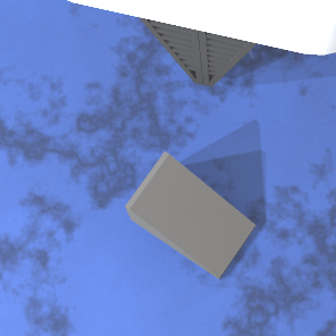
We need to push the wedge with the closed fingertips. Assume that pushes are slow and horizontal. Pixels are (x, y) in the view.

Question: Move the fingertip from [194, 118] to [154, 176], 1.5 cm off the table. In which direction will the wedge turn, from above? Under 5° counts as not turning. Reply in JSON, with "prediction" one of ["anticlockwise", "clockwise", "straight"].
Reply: {"prediction": "anticlockwise"}
